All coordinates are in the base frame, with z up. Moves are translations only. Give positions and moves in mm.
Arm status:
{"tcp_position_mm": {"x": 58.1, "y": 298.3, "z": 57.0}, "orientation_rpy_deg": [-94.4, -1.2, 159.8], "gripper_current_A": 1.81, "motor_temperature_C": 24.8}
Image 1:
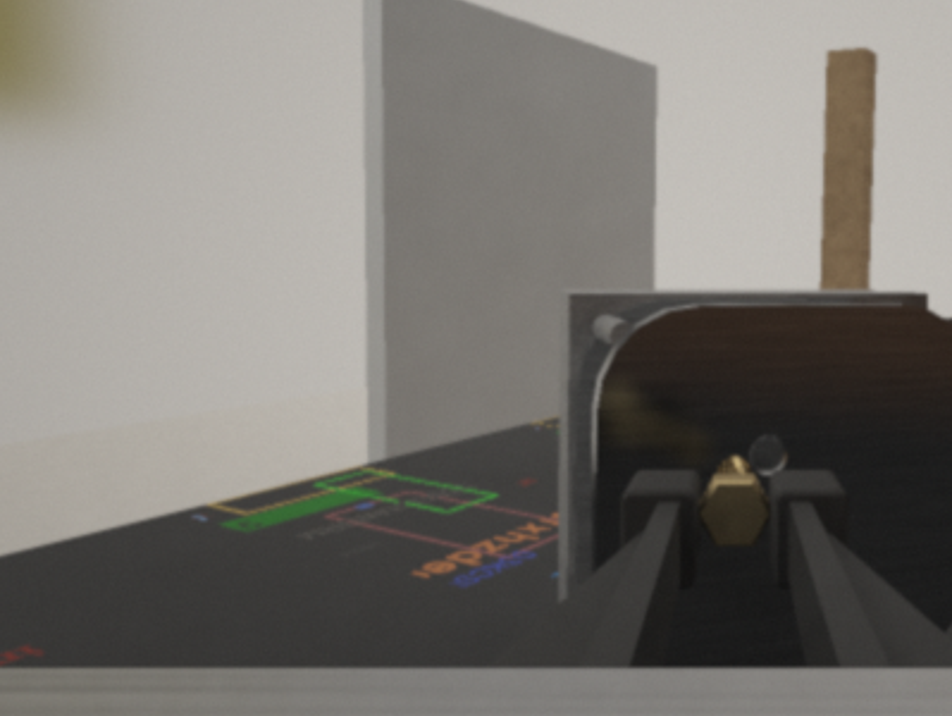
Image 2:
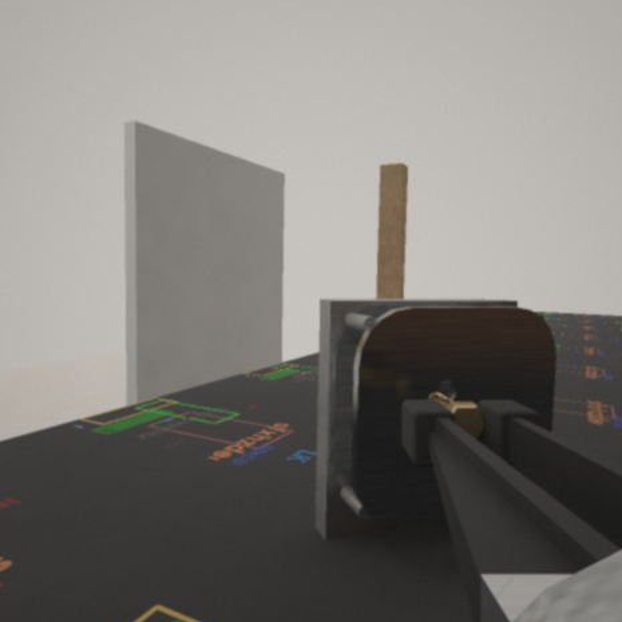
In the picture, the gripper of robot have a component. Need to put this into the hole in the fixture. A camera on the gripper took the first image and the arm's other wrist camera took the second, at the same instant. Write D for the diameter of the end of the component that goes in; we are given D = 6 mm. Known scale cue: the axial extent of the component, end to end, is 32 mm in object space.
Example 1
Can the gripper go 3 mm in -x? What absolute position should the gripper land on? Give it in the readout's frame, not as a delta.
{"x": 55.1, "y": 298.3, "z": 57.0}
